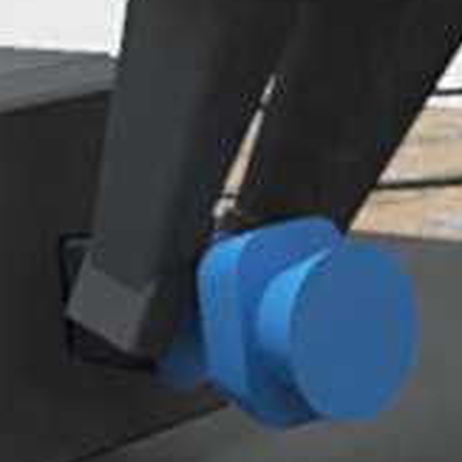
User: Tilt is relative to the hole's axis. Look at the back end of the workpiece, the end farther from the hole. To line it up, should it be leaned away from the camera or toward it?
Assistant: Away
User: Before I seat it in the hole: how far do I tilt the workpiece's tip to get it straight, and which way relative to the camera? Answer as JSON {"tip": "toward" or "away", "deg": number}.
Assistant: {"tip": "toward", "deg": 11}
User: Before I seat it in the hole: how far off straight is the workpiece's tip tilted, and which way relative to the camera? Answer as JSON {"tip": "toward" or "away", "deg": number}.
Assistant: {"tip": "away", "deg": 11}
